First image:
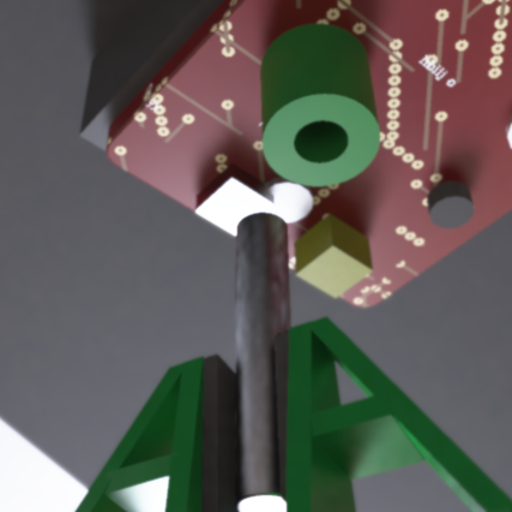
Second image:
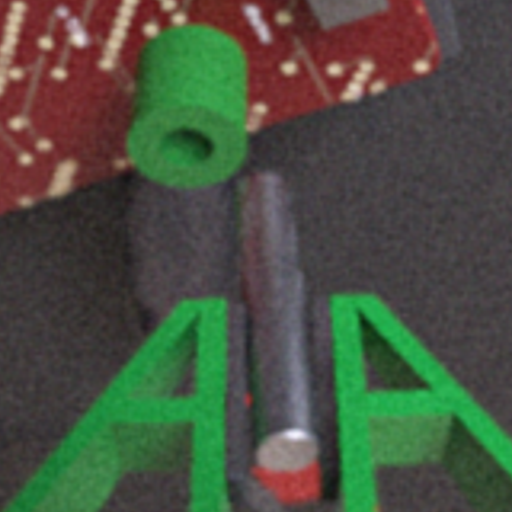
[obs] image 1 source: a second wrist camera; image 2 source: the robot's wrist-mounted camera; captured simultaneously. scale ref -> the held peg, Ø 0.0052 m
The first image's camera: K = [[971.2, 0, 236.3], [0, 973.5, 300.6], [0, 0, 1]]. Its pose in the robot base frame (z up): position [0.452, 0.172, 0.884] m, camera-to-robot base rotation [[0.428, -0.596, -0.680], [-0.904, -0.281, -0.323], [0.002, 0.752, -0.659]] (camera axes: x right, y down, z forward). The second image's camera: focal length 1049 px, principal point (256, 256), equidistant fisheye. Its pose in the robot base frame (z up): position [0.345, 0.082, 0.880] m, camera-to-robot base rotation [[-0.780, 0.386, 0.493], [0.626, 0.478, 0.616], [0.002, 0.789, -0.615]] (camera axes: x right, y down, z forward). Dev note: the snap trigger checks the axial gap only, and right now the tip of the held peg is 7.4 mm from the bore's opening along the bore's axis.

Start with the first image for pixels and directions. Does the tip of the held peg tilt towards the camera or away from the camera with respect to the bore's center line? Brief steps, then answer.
Tip at (261, 226)
20 mm back along its center line: (264, 403)
If it were straight, that would be at (266, 387)
The difference has a component of 17.3 px away from the camera
At about 6.66 px/mm, that's 17.3 / 6.66 = 2.6 mm
Its rear end leans asin(2.6 / 20) = 7° that way, so its tip points towards the camera
Answer: Towards
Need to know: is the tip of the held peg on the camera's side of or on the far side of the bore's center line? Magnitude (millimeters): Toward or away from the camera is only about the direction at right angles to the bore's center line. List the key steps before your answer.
The first image: tip at (261, 226), bore at (321, 142)
The second image: tip at (261, 191), bore at (186, 147)
Let g be the gap along the axis, d the offset away from the first image's camera, and s the offset to the right in the first image
s ≈ -6.5 mm
In the first image it looks 7.7 mm out along the axis: 0.64 g + 0.77 d + 0.04 s = 7.7
In the second image it looks 3.8 mm out along the axis: 0.72 g - 0.67 d - 0.19 s = 3.8
Solving: g = 7.4 mm, d = 4.2 mm
Answer: Far side, 4.2 mm
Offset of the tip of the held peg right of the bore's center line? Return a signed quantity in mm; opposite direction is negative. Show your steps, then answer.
Tip at (261, 226), bore at (321, 142)
Gap along the axis ≈ 7.4 mm
Pushed straight in, it lands at (260, 177)
Its miss has a component of 62.4 px left
Scale that way ≈ 9.64 px/mm
Offset = 62.4 / 9.64 = 6.5 mm
Answer: -6.5
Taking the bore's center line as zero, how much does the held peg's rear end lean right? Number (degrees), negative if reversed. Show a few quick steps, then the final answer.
Tip at (261, 226)
20 mm back along its center line: (264, 403)
If it were straight, that would be at (266, 387)
The difference has a component of 3.6 px left
At about 11.32 px/mm, that's 3.6 / 11.32 = 0.3 mm
Its rear end leans asin(0.3 / 20) = 1° that way, so its tip points right
Answer: -1
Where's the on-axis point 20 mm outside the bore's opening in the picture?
(334, 288)
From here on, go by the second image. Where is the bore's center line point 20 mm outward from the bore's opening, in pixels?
(177, 310)
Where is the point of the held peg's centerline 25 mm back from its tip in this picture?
(283, 404)
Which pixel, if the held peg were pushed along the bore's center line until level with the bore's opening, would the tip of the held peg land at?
(261, 136)
